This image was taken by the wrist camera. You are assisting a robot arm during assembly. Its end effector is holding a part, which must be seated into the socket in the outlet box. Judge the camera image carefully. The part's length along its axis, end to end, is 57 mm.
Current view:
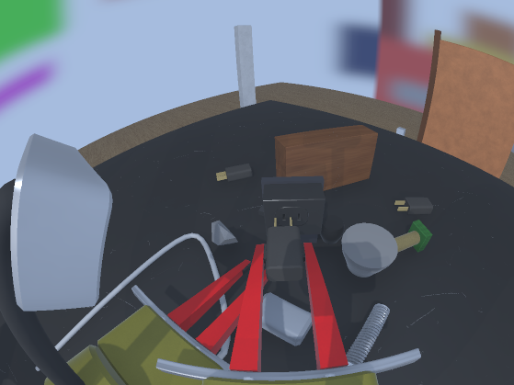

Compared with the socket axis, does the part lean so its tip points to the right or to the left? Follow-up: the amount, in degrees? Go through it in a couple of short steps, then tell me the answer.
Tip at [283, 220]
50 mm back along its center line: [284, 266]
If it were straight, that would be at [283, 271]
The difference has a component of 1.2 px to the right
At about 1.5 px/mm, that's 1.2 / 1.5 = 0.8 mm
Its back end leans asin(0.8 / 50) = 1° that way, so its tip points to the left
=> Left, 1°

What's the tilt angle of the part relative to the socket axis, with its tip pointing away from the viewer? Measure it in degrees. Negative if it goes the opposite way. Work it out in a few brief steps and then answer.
If it were straight, the part would be seen about 44° from end-on
It's seen about 38° from end-on
Its back end leans 44 - 38 = 6° toward the viewer, so its tip points away from the viewer
=> +6

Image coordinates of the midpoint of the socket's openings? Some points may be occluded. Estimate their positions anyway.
[291, 217]

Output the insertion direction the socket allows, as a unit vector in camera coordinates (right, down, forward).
[-0.01, -0.61, 0.79]

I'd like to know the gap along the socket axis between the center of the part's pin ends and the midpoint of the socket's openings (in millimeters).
2.5 mm

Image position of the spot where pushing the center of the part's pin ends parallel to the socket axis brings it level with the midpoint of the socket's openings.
[282, 218]

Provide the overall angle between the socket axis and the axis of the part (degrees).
6°
